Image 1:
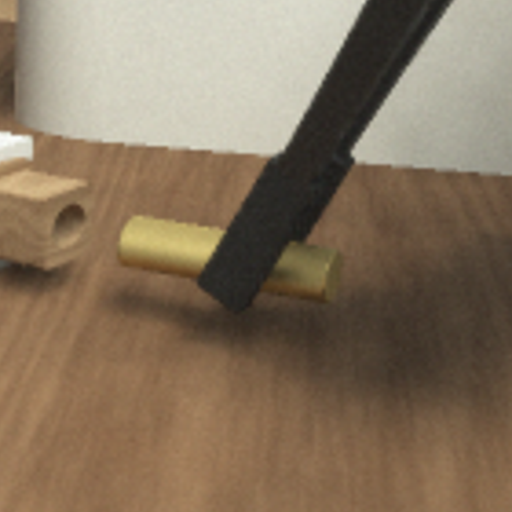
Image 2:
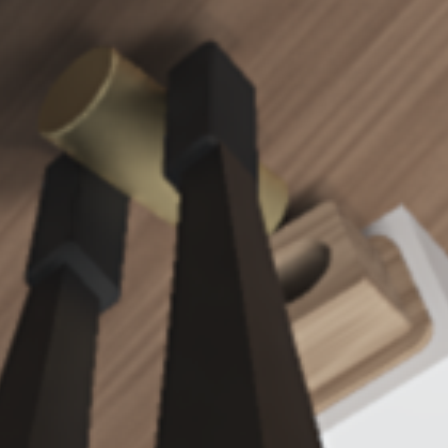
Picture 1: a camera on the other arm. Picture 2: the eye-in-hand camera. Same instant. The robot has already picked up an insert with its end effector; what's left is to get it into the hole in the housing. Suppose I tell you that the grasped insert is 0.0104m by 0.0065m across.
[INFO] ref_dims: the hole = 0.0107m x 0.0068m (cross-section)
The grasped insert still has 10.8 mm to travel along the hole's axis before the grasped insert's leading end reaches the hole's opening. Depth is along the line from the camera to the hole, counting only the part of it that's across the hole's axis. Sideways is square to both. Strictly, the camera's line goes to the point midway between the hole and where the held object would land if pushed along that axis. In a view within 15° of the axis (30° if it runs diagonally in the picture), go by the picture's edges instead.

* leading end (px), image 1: [128, 240]
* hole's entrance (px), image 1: [69, 225]
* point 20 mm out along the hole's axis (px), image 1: [189, 250]
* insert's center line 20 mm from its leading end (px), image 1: [260, 263]
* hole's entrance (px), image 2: [288, 274]
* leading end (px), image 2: [253, 220]
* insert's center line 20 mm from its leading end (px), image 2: [140, 137]
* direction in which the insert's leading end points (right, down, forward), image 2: [0.56, 0.54, 0.62]
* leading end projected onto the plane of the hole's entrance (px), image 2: [300, 267]
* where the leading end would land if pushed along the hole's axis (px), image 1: [64, 227]
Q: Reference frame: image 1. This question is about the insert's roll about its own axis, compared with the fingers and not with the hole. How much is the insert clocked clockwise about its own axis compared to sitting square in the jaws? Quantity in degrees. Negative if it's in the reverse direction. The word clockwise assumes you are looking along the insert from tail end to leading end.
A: -16.9
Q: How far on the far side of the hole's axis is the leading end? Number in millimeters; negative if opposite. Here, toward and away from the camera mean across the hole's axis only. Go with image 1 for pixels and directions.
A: -1.4
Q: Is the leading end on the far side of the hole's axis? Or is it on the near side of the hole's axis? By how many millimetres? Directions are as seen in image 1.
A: 1.4 mm to the near side
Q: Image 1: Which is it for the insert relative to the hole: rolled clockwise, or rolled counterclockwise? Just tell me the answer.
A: counterclockwise
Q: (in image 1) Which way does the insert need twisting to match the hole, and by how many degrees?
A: Clockwise, 18.1°
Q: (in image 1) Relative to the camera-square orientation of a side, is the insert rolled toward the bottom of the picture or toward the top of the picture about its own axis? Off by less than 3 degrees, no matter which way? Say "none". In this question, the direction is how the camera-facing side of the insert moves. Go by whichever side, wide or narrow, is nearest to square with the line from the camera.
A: down
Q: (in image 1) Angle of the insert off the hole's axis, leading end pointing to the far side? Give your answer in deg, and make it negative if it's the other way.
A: -5.8
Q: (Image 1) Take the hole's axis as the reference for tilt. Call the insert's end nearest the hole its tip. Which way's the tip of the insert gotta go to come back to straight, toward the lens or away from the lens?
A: Away
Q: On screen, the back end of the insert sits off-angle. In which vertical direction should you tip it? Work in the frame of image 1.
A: Down
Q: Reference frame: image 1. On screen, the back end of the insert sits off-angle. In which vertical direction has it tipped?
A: Up
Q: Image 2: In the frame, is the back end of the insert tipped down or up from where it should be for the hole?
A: down
